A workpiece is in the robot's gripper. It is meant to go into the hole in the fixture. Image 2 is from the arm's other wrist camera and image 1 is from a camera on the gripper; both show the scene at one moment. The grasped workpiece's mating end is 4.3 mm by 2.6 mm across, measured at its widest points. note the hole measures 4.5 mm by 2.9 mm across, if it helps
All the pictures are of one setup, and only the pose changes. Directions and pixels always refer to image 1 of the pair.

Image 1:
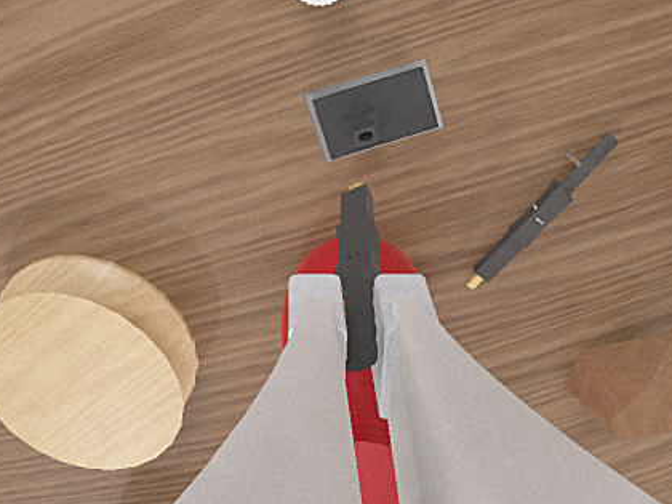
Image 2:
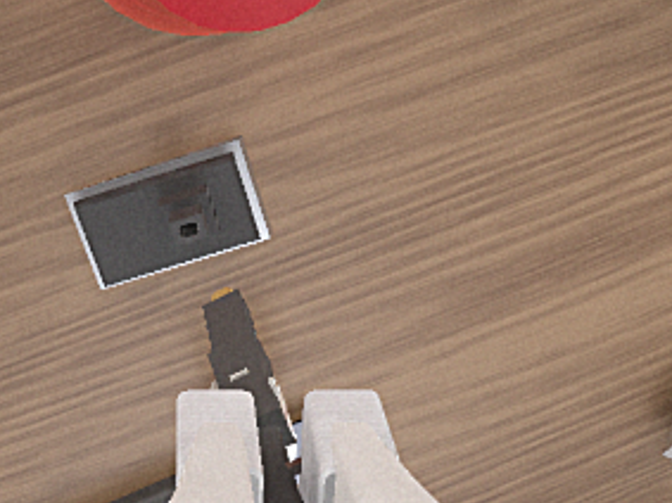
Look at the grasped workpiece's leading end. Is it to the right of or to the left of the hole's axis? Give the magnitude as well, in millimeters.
left, 6.2 mm

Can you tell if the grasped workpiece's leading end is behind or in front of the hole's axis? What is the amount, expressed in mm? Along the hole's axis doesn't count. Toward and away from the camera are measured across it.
0.0 mm

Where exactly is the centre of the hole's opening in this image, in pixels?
(365, 136)

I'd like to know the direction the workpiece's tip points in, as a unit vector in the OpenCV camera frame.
[0.01, -0.36, 0.93]

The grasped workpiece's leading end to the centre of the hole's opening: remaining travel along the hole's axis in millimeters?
38.7 mm

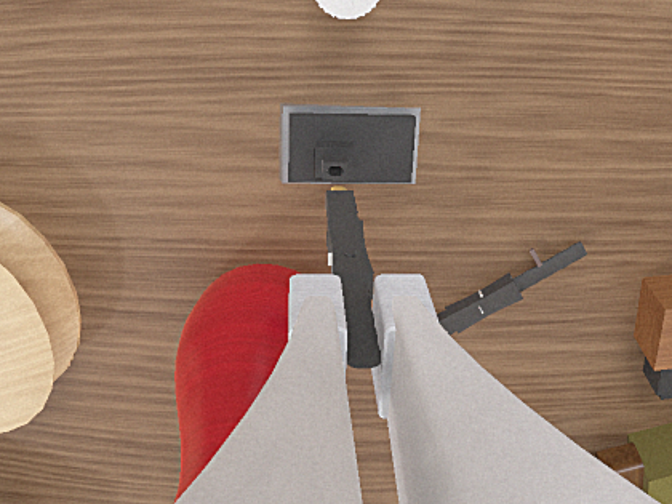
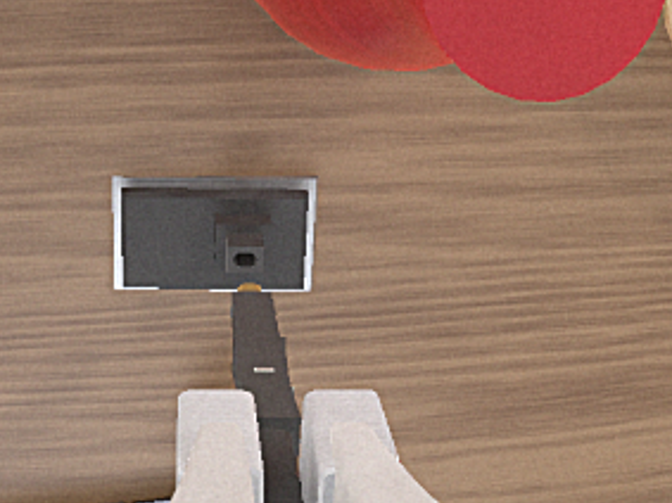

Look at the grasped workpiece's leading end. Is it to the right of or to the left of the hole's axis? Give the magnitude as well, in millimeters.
0.0 mm

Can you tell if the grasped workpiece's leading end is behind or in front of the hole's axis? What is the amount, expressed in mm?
0.0 mm

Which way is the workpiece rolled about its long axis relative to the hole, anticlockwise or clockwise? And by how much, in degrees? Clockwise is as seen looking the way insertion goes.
0 degrees

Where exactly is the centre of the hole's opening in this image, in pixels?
(335, 171)

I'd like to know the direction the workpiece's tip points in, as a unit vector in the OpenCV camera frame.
[-0.06, -0.35, 0.93]

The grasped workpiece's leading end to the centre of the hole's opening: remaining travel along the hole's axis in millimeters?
14.7 mm

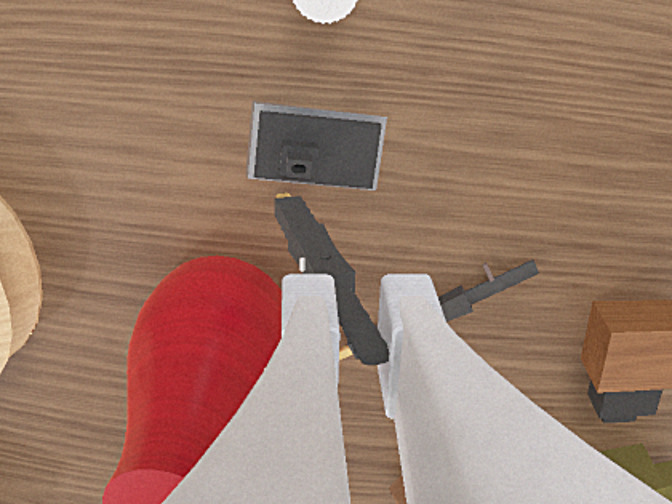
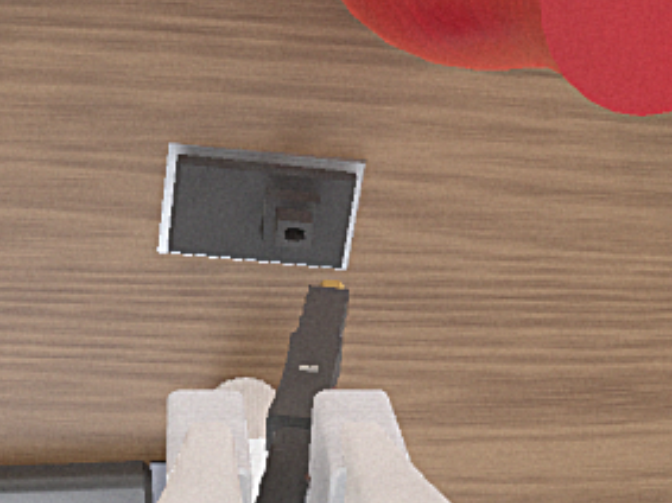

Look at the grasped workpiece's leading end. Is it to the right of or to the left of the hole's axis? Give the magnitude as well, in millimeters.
left, 4.5 mm

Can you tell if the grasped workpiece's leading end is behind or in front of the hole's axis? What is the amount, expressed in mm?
in front, 0.2 mm

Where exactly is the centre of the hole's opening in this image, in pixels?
(299, 169)

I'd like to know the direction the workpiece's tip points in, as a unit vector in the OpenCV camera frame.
[-0.28, -0.32, 0.90]

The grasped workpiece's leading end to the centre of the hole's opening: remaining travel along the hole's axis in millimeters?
23.9 mm

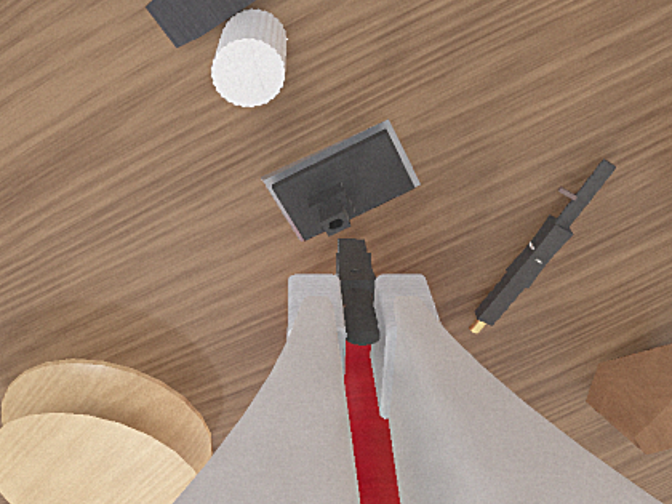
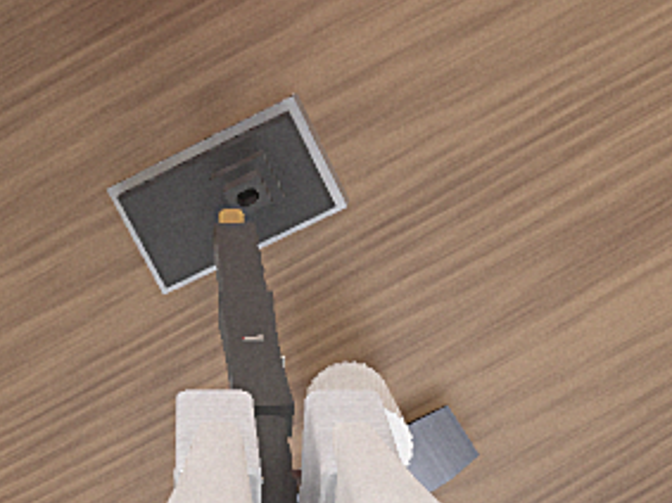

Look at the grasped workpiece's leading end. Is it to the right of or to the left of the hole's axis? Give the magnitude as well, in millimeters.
right, 2.9 mm

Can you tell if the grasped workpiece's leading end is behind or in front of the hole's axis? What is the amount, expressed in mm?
0.0 mm

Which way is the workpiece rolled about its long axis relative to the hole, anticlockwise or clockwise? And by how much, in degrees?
clockwise, 28 degrees

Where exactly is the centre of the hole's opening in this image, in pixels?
(335, 224)

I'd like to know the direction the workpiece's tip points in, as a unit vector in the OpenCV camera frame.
[-0.02, -0.10, 0.99]

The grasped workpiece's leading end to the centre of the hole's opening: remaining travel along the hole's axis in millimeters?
11.4 mm

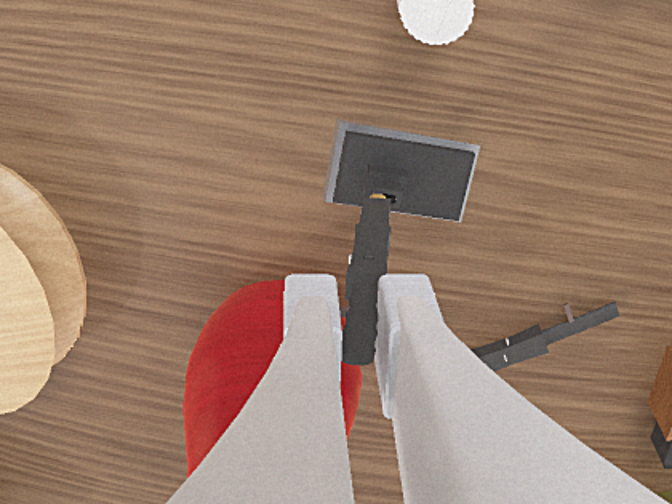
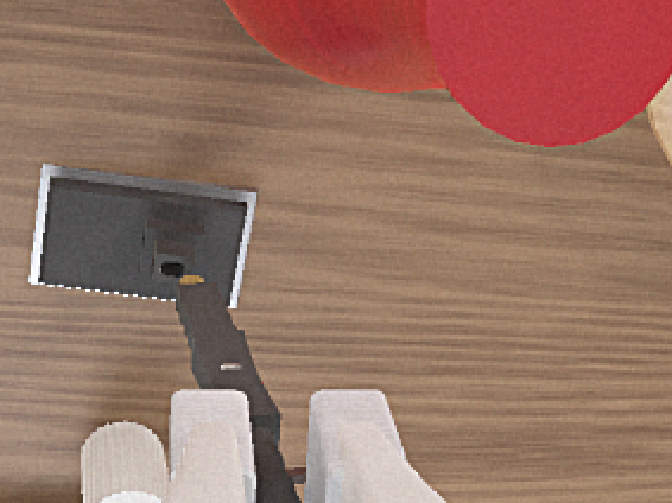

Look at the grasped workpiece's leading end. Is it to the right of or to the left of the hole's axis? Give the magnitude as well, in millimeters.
left, 2.7 mm

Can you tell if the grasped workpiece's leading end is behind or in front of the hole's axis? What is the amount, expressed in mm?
in front, 1.9 mm

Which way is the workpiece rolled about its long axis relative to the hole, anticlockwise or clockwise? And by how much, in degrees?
anticlockwise, 8 degrees

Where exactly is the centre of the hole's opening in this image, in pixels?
(388, 199)

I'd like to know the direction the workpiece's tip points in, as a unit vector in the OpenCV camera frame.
[0.09, -0.31, 0.94]

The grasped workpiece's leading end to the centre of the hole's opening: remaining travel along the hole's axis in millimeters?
2.7 mm
